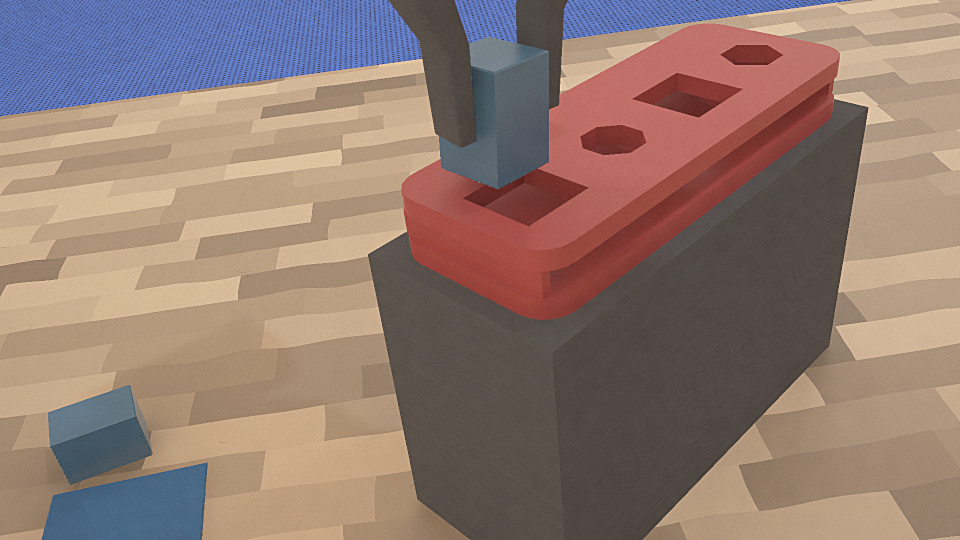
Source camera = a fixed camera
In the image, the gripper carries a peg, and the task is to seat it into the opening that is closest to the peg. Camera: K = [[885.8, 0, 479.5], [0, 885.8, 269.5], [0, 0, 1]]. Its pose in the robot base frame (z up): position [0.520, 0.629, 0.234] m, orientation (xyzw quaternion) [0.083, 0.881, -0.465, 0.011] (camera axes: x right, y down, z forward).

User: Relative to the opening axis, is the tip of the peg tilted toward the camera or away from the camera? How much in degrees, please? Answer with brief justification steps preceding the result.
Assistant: If it were straight, the peg would be seen about 62° from end-on
It's seen about 65° from end-on
Its upper end leans 65 - 62 = 3° away from the camera, so its tip points toward the camera
So: 3° toward
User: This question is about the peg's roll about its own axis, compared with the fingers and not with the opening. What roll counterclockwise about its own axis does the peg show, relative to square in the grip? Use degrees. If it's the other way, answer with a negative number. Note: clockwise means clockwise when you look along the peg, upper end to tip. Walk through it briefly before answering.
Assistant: Across its tip, its midline runs from (468, 157) to (523, 176)
Square in the fingers, that would run from (472, 155) to (519, 178)
So it's rolled about 9° counterclockwise
So: 9
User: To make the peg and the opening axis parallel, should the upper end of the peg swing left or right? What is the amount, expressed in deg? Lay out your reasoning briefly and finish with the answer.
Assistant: Tip at (495, 166)
30 mm back along its center line: (491, 53)
If it were straight, that would be at (484, 56)
The difference has a component of 6.8 px right
At about 4.13 px/mm, that's 6.8 / 4.13 = 1.6 mm
Its upper end leans asin(1.6 / 30) = 3° that way, so its tip points left
So: 3° left
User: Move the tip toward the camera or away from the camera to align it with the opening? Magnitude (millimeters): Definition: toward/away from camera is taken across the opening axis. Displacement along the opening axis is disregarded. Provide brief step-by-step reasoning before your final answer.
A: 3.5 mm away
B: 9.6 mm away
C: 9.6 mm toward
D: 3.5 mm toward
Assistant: Tip at (495, 166), opening at (525, 192)
Gap along the axis ≈ 3.3 mm
Pushed straight in, it lands at (496, 177)
Its miss has a component of 18.2 px away from the camera
Scale that way ≈ 1.9 px/mm
Offset = 18.2 / 1.9 = 9.6 mm
So: C
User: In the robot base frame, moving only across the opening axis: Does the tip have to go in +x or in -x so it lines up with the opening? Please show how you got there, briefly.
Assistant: Move right ≈ 7.2 mm, along [-0.99, 0.12, 0.00]
Move away from the camera ≈ -9.5 mm, along [-0.12, -0.99, 0.00]
x: 7.2 × -0.99 + -9.5 × -0.12 = -6.0 mm
So: -x
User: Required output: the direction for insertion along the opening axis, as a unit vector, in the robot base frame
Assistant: [0.00, 0.00, -1.00]
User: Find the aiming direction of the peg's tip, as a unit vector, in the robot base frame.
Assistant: [0.06, 0.04, -1.00]
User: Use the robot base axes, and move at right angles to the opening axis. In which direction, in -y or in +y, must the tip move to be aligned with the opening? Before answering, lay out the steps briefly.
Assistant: Move right ≈ 7.2 mm, along [-0.99, 0.12, 0.00]
Move away from the camera ≈ -9.5 mm, along [-0.12, -0.99, 0.00]
y: 7.2 × 0.12 + -9.5 × -0.99 = 10.3 mm
So: +y
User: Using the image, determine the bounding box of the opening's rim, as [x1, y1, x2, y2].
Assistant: [462, 163, 589, 226]
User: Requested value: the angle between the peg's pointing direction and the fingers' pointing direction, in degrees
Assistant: 5
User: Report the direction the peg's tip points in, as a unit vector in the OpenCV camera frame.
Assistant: [0.04, 0.85, 0.52]
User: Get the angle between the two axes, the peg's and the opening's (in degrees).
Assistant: 4
